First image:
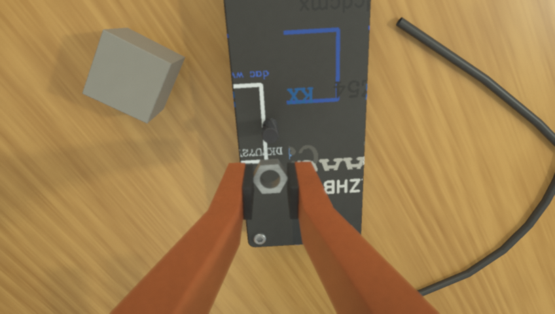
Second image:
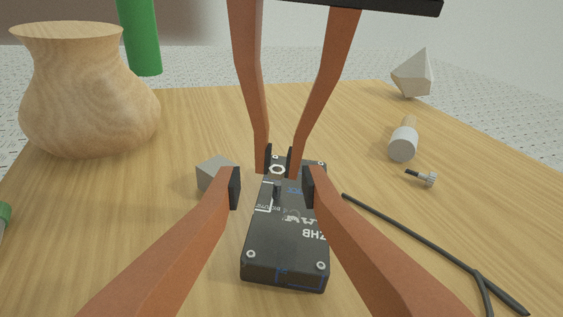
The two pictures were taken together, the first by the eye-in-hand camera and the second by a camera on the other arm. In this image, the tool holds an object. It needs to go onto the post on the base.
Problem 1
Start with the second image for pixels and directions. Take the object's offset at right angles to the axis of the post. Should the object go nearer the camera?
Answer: No
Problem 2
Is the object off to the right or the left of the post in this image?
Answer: The left
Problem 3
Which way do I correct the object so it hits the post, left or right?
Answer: right
